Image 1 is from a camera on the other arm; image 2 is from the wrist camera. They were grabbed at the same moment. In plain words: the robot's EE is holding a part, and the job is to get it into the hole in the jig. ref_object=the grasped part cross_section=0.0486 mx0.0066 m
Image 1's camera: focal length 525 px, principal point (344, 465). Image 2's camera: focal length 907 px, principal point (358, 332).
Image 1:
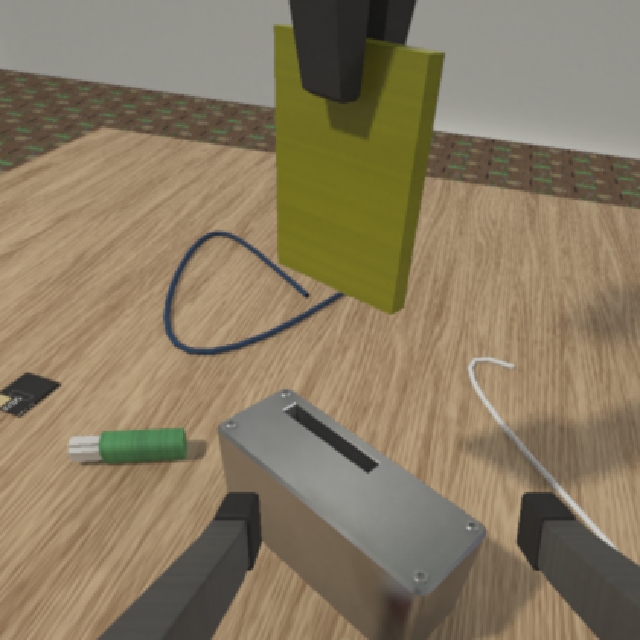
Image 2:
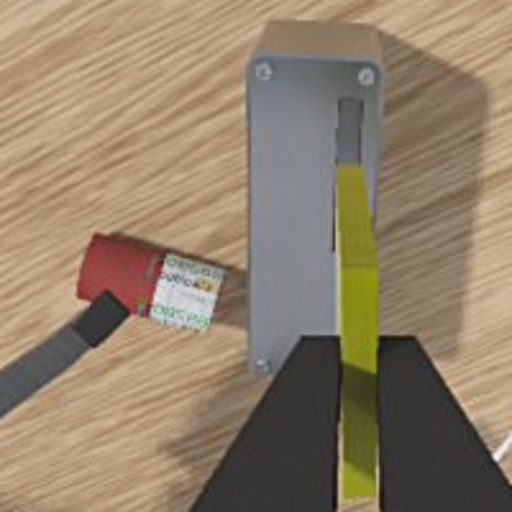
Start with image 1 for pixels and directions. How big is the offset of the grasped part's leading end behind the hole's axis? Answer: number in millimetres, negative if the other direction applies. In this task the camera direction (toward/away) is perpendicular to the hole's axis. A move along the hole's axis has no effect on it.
2.0

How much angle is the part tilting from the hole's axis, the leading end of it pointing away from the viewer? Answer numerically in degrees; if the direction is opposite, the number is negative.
-3

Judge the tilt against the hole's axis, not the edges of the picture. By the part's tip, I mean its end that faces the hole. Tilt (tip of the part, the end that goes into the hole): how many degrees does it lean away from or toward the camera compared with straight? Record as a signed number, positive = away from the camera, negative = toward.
-3°

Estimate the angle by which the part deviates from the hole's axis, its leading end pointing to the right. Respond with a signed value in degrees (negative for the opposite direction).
0

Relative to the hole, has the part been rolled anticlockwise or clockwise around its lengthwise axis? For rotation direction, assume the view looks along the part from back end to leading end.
anticlockwise

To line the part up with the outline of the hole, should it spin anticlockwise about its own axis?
no
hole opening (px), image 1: (329, 436)
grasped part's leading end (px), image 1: (337, 284)
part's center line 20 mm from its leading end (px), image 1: (341, 220)
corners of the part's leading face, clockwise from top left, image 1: (277, 263), (291, 258), (404, 308), (391, 315)
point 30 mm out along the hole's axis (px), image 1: (333, 377)
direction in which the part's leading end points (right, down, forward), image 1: [-0.07, 0.72, 0.69]
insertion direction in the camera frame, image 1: [-0.06, 0.69, 0.73]
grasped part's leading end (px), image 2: (349, 261)
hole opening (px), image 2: (346, 179)
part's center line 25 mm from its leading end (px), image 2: (352, 305)
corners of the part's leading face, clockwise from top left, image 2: (334, 165), (362, 165), (362, 348), (337, 349)
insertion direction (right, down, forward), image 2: [0.00, -0.48, 0.88]
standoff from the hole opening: 65.6 mm
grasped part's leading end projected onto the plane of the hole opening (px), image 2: (351, 175)
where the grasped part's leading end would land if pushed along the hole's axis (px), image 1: (329, 432)

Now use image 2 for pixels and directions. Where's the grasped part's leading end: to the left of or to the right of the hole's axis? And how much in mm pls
1.3 mm right

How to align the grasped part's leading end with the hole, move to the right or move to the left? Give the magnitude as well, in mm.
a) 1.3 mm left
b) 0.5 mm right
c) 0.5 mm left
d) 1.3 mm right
a
